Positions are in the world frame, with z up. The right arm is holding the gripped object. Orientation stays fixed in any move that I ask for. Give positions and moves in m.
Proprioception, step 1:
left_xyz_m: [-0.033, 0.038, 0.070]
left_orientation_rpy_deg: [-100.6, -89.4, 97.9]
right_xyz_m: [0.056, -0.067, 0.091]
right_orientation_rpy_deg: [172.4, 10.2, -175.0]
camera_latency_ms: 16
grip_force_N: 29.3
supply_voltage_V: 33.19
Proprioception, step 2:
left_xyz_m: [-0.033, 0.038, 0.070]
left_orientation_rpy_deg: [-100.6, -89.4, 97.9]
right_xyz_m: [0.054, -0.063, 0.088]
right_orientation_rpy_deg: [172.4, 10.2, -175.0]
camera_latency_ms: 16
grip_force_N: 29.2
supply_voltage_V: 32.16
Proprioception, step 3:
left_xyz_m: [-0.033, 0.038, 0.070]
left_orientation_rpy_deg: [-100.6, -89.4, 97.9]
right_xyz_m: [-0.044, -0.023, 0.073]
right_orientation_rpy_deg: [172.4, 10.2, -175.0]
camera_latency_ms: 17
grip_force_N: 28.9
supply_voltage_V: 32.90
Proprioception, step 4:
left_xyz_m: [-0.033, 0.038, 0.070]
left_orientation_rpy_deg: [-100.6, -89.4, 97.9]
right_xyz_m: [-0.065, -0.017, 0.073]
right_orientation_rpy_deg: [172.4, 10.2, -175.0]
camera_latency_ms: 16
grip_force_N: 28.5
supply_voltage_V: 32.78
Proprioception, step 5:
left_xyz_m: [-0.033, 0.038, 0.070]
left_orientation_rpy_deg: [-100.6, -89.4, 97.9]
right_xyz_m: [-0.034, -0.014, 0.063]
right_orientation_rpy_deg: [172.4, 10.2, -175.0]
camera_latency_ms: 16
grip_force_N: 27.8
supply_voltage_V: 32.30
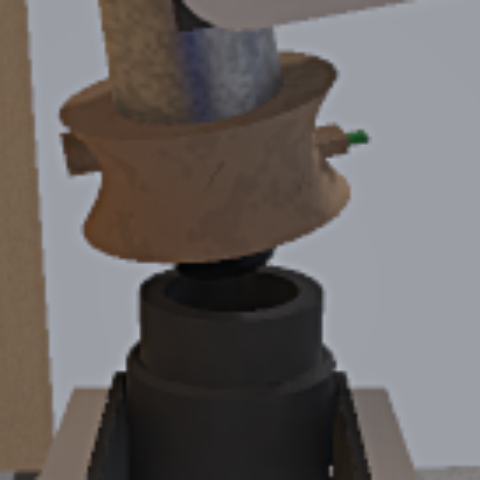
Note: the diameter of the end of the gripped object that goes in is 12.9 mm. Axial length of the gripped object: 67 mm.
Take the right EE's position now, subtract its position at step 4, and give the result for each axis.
[0.031, 0.003, -0.010]
